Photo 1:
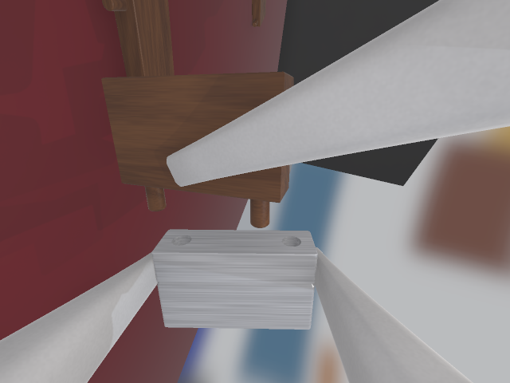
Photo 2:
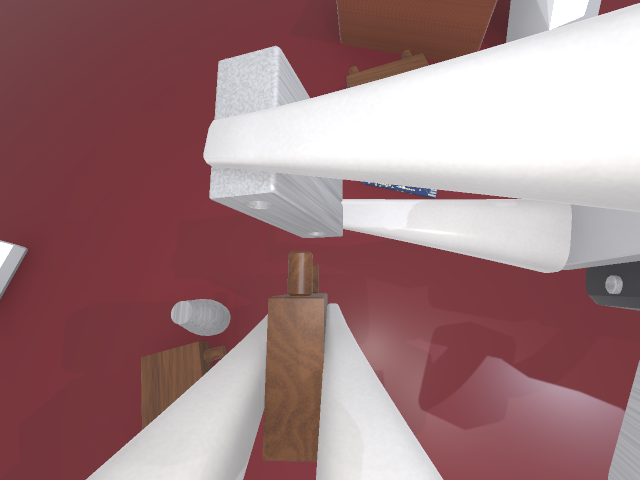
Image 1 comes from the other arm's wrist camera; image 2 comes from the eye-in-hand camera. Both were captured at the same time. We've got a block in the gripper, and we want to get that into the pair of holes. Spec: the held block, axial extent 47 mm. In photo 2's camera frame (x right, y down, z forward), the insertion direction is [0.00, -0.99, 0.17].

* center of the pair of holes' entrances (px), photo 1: [236, 240]
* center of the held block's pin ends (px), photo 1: [205, 216]
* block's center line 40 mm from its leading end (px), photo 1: [196, 101]
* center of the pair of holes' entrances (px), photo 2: [293, 222]
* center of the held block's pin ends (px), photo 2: [306, 259]
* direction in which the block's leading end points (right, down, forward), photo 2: [0.01, -0.98, 0.17]
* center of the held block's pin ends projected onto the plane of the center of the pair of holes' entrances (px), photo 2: [307, 229]
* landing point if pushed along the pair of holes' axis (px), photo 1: [207, 240]

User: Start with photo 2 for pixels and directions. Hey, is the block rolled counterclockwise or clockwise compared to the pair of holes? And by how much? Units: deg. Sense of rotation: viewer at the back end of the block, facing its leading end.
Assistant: clockwise, 17°

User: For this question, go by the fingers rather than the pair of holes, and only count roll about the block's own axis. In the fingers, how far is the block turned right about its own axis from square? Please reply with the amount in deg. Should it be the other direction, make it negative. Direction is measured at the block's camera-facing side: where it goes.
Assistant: 1

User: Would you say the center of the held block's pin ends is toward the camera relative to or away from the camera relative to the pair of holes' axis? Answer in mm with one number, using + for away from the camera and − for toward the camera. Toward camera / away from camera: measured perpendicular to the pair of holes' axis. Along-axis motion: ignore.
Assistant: 10.3

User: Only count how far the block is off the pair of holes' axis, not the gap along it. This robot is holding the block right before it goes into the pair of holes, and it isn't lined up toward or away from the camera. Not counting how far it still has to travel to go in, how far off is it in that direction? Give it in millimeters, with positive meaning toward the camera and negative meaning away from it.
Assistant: -10.3 mm

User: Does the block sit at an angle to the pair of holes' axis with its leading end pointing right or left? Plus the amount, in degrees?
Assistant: 0°

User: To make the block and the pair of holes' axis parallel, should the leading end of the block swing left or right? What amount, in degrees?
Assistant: 0°

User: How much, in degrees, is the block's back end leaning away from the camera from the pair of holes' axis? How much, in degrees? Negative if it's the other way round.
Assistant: 0

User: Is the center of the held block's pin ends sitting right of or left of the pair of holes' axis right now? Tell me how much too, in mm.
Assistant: right, 4.5 mm

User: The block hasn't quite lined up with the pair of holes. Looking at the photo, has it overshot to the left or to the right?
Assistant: It has overshot to the right.
